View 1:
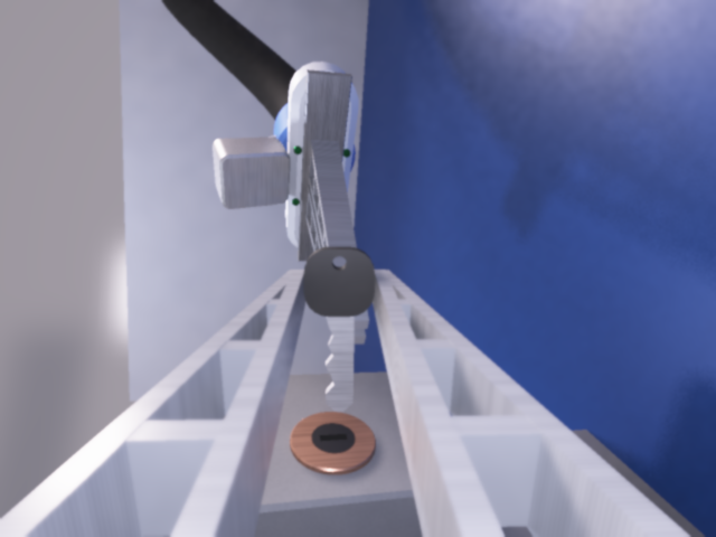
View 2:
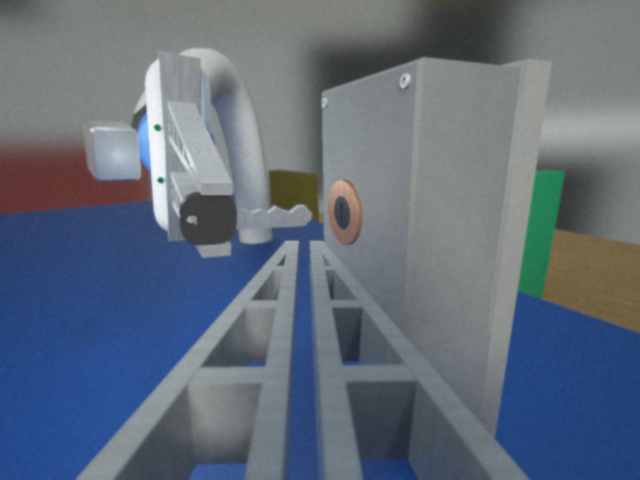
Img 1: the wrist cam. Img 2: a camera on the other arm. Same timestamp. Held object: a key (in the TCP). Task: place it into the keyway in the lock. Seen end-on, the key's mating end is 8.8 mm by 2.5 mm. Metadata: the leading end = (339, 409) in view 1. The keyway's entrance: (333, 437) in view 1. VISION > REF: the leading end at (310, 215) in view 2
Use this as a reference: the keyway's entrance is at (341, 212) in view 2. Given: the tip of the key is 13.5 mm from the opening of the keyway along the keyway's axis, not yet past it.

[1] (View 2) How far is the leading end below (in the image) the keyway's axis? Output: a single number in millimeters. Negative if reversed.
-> -0.5
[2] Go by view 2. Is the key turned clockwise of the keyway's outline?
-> Yes.
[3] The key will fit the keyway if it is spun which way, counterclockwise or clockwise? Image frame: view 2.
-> counterclockwise
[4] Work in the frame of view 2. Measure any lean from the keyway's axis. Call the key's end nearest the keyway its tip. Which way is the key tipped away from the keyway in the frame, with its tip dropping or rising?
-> dropping
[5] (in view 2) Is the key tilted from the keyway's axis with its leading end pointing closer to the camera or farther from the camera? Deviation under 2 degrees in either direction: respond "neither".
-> Farther
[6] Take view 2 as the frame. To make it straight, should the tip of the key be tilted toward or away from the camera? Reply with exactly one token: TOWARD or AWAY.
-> TOWARD
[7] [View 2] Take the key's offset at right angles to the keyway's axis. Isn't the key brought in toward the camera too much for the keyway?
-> No
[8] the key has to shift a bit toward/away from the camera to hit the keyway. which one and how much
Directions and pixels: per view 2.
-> toward, 3.4 mm
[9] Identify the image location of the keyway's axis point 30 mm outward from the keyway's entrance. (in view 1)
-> (340, 356)
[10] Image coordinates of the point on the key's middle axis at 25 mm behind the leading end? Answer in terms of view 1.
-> (339, 336)
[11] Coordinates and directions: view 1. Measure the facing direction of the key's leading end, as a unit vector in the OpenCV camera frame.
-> [-0.01, 0.97, 0.26]
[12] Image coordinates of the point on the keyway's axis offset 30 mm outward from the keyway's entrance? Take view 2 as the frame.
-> (275, 220)
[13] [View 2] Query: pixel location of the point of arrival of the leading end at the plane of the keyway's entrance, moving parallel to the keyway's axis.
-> (338, 211)
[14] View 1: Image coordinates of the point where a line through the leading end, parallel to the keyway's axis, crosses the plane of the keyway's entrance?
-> (335, 444)
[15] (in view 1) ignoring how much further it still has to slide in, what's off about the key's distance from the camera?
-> it's too close
